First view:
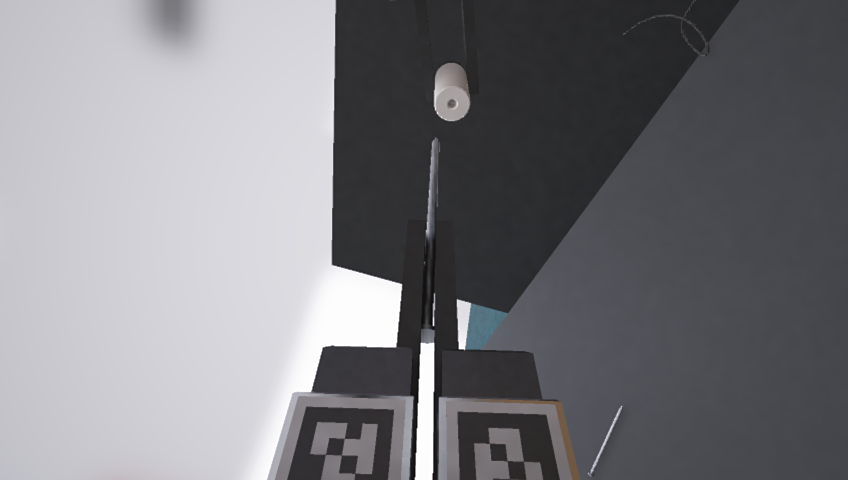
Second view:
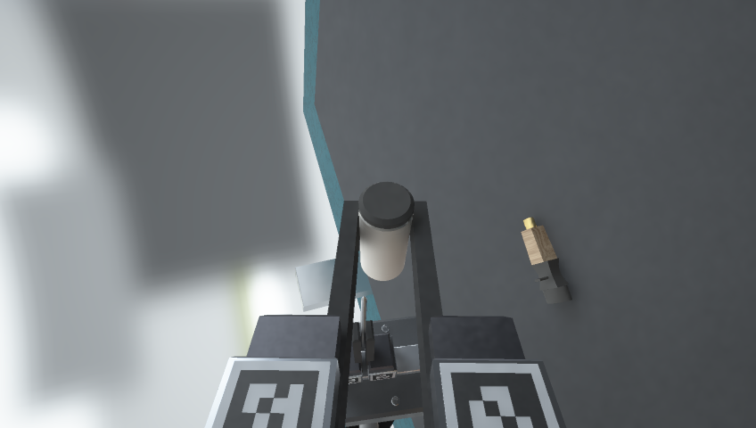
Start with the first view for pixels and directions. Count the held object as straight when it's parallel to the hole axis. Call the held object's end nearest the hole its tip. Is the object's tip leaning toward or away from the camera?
It's leaning toward the camera.
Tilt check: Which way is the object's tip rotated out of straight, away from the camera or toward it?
The tip is rotated 3° toward the camera.
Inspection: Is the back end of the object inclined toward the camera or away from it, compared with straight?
The back end is inclined 3° away from the camera.
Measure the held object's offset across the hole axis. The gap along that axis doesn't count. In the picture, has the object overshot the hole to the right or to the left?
It has overshot to the left.
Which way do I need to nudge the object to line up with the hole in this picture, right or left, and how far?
Right, 6 mm
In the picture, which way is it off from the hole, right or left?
left
